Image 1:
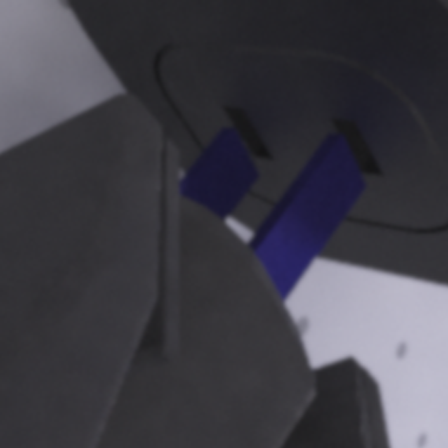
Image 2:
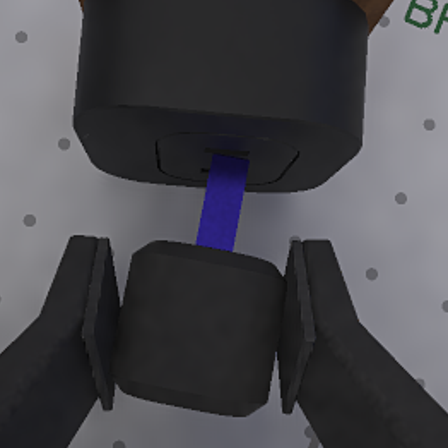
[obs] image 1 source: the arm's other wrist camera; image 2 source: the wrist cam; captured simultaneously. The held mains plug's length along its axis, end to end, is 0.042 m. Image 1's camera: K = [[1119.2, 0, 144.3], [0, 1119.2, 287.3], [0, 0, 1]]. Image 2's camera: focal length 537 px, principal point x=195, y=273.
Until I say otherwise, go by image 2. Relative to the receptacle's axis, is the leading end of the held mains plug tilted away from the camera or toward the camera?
Away
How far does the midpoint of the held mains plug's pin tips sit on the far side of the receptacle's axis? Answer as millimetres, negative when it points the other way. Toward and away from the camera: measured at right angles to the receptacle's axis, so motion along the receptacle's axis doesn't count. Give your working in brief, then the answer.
Image 2: leading end at x=229, y=168, receptacle at x=223, y=162
Image 1: leading end at x=294, y=153, receptacle at x=300, y=140
Let g be the gap along the axis, d the offset away from image 2's camera, and s the offset to the right in image 2
s ≈ 1.2 mm
In image 2 it looks 0.9 mm out along the axis: 0.96 g + 0.28 d = 0.9
In image 1 it looks 0.2 mm across the axis (right is positive): -0.67 d + 0.75 s = 0.2
Solving: g = 0.6 mm, d = 1.0 mm
Answer: 1.0
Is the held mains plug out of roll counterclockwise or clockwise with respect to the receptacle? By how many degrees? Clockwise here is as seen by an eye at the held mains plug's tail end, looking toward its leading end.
Counterclockwise, 3°
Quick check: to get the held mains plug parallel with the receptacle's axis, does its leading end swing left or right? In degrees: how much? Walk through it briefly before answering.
Leading end at x=229, y=168
30 mm back along its center line: x=198, y=331
If it were straight, that would be at x=216, y=334
The difference has a component of 19.0 px left
At about 5.67 px/mm, that's 19.0 / 5.67 = 3.4 mm
Its tail end leans asin(3.4 / 30) = 7° that way, so its leading end points right
Answer: Left, 7°
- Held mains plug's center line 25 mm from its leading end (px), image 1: x=144, y=351
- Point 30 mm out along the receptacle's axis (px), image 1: x=128, y=406
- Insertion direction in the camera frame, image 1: [0.53, -0.79, 0.31]
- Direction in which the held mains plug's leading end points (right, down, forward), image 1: [0.56, -0.72, 0.40]
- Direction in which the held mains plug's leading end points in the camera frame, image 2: [0.19, -0.98, 0.10]
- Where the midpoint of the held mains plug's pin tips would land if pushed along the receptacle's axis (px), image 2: x=229, y=164
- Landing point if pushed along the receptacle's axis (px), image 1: x=298, y=147
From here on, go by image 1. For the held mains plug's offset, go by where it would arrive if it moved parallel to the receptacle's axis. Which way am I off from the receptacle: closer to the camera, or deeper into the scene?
Deeper into the scene.
